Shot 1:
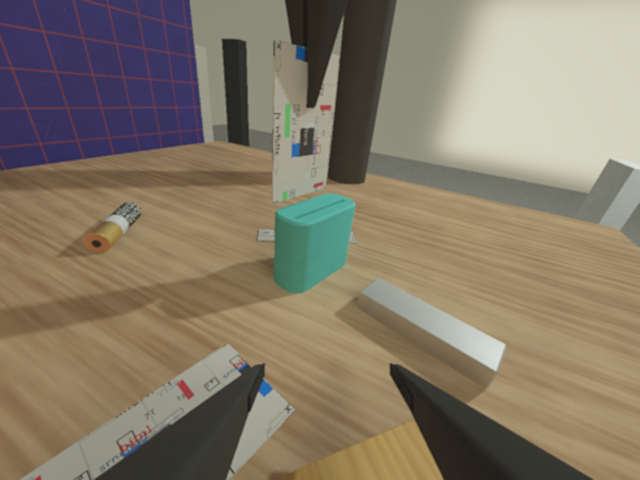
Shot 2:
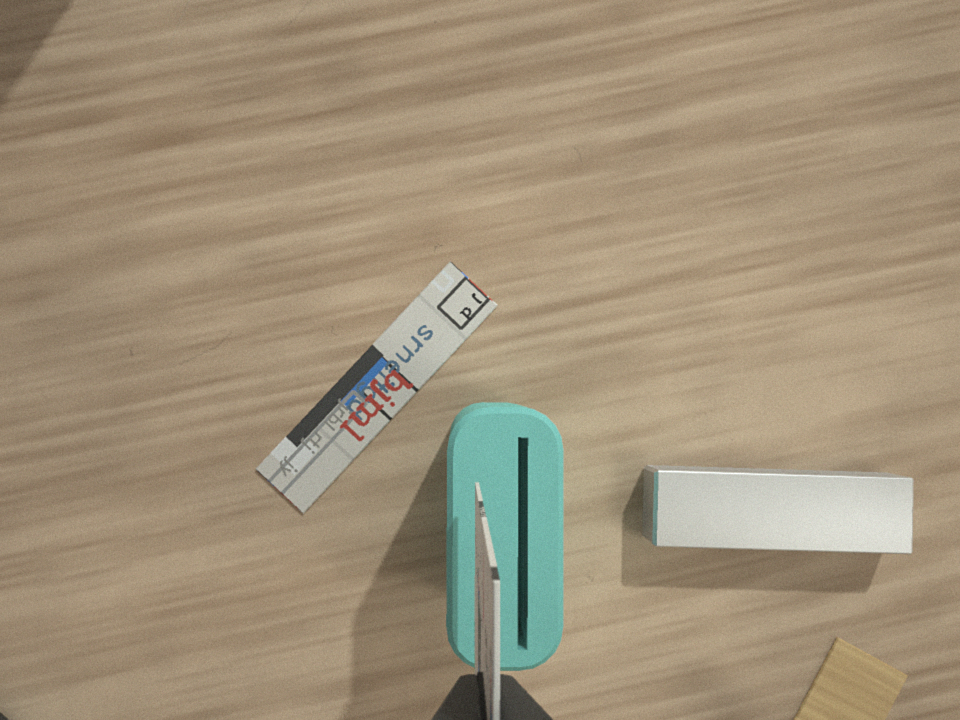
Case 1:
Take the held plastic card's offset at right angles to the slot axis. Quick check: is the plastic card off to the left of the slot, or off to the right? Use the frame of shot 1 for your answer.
It's off to the left.

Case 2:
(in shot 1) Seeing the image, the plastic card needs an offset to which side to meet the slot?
The right

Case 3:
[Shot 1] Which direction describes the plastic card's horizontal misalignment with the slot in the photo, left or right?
Left
